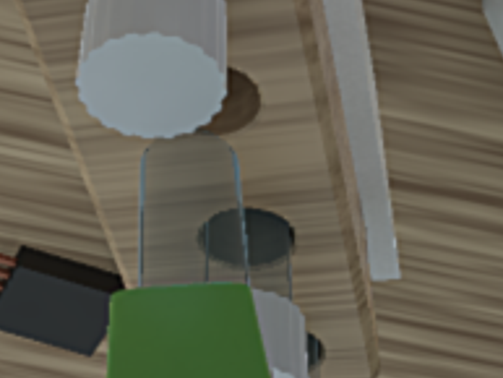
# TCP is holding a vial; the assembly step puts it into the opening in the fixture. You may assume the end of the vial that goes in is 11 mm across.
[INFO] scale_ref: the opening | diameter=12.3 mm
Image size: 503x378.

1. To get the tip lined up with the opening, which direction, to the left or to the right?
right

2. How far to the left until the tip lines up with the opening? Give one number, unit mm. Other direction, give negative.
-2.1

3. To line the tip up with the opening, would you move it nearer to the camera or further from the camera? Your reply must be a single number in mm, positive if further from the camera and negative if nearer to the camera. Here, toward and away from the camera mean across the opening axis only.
+1.3

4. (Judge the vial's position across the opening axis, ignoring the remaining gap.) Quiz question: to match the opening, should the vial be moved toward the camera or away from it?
Away from it

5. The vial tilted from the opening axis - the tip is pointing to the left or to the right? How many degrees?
left, 3 degrees

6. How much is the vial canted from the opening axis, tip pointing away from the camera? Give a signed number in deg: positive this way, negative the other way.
+8

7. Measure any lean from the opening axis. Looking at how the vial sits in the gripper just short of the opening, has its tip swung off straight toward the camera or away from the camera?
Its tip has swung 8° away from the camera.

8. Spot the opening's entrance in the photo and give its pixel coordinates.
[209, 103]

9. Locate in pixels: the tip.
[189, 162]

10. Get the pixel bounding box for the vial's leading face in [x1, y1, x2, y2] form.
[144, 127, 233, 195]

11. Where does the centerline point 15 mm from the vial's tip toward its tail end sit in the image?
[192, 260]

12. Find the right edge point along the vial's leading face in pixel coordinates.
[233, 163]

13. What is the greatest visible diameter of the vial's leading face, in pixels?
89 px

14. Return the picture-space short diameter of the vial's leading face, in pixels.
68 px

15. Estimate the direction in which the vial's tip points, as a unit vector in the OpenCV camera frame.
[0.05, -0.51, 0.86]

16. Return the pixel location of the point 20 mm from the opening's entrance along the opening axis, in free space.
[206, 241]

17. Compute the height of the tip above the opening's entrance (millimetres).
10.4 mm

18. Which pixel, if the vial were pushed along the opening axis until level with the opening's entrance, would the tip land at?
[191, 95]

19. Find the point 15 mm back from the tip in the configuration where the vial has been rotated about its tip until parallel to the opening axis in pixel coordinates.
[185, 274]
